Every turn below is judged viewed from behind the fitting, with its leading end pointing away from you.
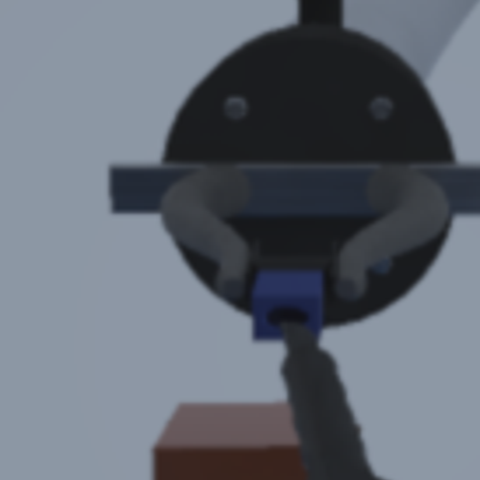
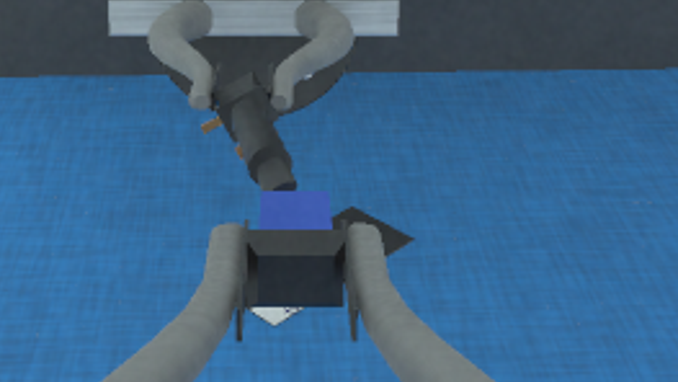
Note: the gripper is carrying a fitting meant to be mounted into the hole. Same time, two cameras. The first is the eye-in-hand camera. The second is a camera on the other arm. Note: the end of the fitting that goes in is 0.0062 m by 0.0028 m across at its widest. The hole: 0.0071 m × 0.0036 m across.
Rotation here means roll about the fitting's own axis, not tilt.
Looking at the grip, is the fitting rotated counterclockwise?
no
